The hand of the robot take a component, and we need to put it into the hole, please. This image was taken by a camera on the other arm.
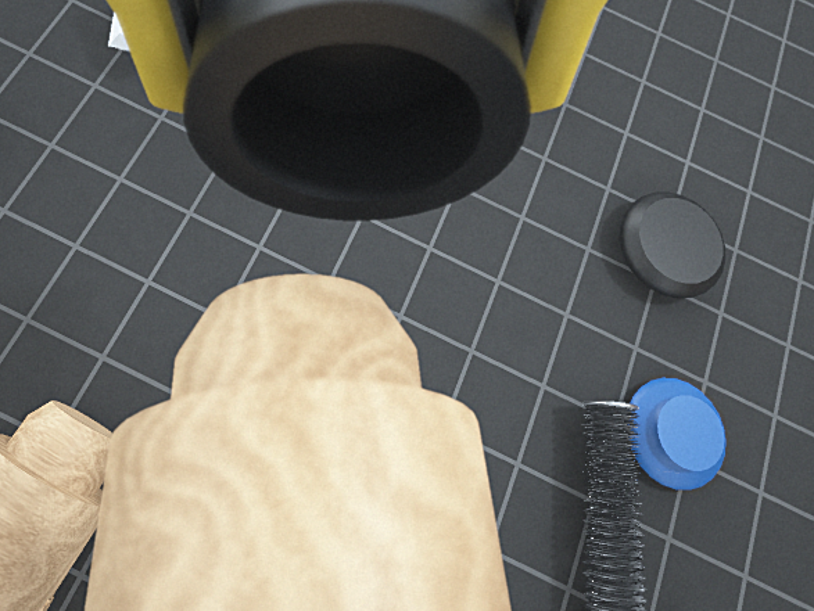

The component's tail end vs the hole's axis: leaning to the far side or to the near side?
Near side

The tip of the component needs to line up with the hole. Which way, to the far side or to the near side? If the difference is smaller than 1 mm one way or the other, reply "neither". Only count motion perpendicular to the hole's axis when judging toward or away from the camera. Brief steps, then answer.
Tip at (297, 318), hole at (356, 134)
Gap along the axis ≈ 16.8 mm
Pushed straight in, it lands at (303, 212)
Its miss has a component of 79.0 px to the far side
Scale that way ≈ 4.1 px/mm
Offset = 79.0 / 4.1 = 19.3 mm
Answer: Near side

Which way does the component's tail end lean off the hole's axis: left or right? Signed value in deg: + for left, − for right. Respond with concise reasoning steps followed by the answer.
Tip at (297, 318)
30 mm back along its center line: (301, 572)
If it were straight, that would be at (283, 574)
The difference has a component of 18.2 px right
At about 9.17 px/mm, that's 18.2 / 9.17 = 2.0 mm
Its tail end leans asin(2.0 / 30) = 4° that way, so its tip points left
Answer: -4
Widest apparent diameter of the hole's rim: 251 px
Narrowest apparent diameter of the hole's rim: 158 px
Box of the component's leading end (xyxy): [206, 274, 386, 353]
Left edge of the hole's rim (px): (231, 130)
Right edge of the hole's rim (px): (480, 139)
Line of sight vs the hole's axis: 52°
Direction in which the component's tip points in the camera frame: [-0.07, -0.80, 0.59]
